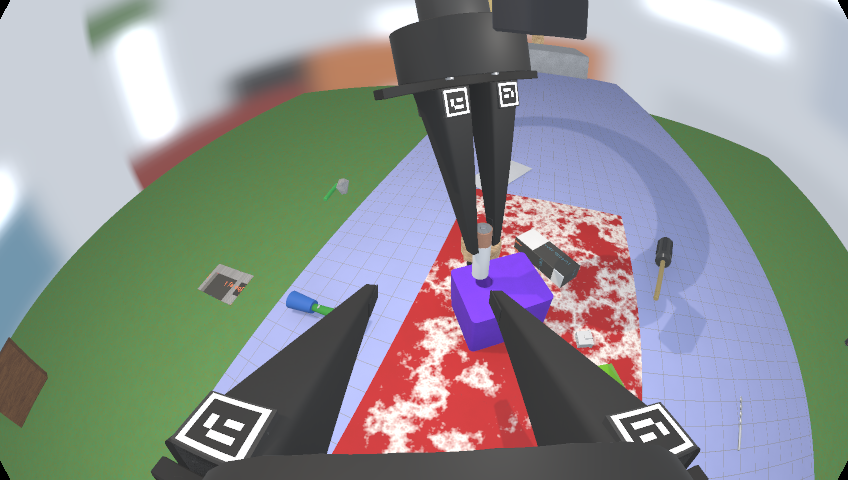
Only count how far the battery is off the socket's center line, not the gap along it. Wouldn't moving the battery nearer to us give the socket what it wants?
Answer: No

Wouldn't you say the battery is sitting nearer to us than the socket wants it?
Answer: Yes

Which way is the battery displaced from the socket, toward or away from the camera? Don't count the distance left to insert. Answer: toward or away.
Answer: toward

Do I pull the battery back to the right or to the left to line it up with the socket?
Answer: right
